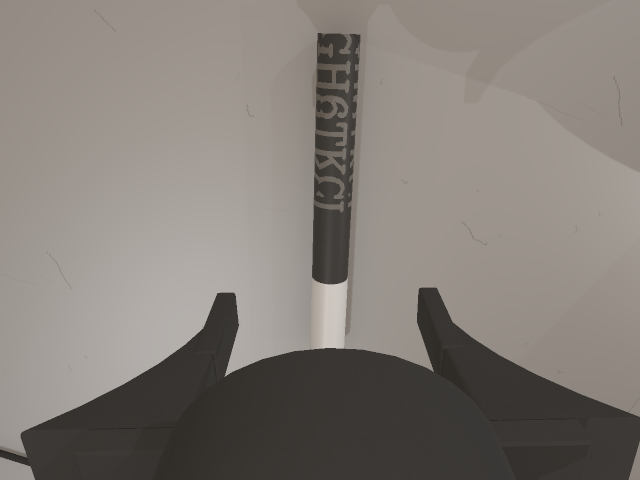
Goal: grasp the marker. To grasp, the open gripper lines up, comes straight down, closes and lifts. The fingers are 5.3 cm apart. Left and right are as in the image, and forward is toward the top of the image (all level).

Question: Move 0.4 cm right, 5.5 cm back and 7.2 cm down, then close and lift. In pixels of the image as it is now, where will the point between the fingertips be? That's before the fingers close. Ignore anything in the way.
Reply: (332, 331)

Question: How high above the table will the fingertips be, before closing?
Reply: 0.7 cm

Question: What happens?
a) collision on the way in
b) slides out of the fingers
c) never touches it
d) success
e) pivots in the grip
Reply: d

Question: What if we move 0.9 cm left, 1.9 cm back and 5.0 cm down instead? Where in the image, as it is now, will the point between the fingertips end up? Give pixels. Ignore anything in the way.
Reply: (302, 284)

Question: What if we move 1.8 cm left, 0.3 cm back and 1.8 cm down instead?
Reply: (270, 287)

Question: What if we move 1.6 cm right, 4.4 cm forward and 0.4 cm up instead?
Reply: (391, 165)

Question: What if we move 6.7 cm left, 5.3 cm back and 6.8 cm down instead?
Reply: (180, 331)

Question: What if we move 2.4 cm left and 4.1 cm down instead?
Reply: (261, 251)

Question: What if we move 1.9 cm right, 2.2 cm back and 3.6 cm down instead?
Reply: (376, 309)

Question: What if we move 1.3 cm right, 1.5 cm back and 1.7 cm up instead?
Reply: (376, 387)
